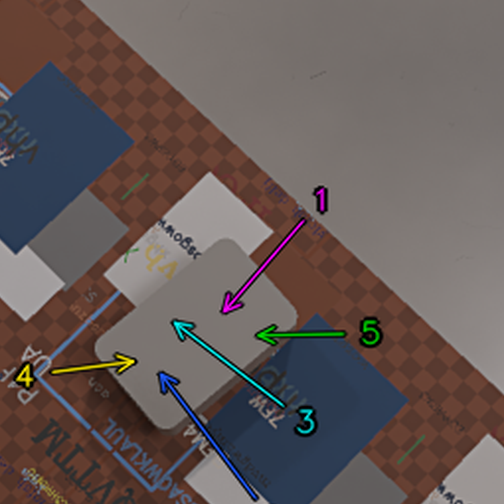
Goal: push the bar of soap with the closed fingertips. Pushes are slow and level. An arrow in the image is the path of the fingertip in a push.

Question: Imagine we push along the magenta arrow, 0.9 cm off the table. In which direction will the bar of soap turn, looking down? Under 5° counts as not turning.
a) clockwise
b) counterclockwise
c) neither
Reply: c
